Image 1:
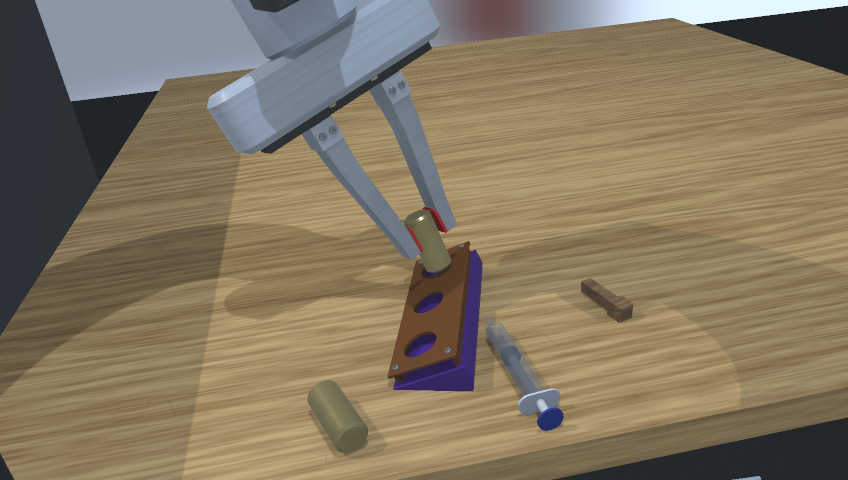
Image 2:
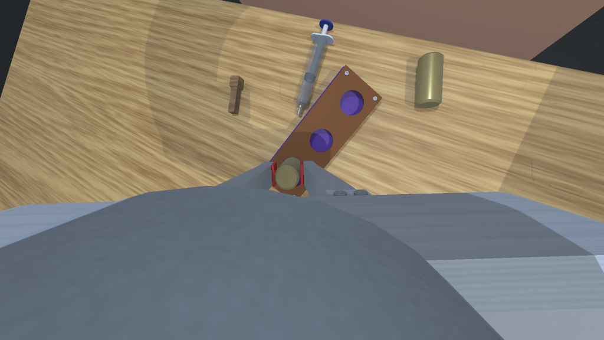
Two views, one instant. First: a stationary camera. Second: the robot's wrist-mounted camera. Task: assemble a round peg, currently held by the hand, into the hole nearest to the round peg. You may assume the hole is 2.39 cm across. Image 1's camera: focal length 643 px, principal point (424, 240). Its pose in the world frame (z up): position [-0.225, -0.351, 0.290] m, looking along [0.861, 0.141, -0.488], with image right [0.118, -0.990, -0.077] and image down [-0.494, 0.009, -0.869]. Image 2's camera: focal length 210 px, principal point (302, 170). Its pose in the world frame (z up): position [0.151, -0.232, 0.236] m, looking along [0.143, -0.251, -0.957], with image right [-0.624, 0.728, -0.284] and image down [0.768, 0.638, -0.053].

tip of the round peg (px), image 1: (439, 266)
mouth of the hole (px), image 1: (435, 267)
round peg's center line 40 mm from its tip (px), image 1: (418, 221)
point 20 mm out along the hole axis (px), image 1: (423, 246)
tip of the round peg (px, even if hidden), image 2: (292, 167)
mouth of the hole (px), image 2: (292, 176)
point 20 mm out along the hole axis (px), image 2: (292, 180)
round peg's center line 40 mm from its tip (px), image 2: (287, 176)
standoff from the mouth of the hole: 3.1 mm
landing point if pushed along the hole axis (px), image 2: (292, 166)
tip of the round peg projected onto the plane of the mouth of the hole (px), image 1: (441, 269)
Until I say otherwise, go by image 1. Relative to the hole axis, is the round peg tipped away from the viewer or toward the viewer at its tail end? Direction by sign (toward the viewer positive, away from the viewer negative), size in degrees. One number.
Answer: -3
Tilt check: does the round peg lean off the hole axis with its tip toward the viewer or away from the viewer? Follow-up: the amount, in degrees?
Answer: toward, 3 deg
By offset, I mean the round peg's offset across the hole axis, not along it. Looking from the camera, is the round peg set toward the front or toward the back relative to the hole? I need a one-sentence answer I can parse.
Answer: It is set toward the front.
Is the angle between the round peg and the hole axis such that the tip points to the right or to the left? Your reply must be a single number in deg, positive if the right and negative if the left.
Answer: -5
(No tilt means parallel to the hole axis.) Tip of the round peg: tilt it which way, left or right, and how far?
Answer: 5° to the right
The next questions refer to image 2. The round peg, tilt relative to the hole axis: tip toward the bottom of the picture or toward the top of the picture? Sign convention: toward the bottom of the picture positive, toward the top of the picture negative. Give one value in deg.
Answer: -1
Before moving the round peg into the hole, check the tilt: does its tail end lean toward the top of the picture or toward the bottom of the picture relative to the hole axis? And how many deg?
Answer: down, 1 deg
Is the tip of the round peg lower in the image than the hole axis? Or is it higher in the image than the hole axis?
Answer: higher
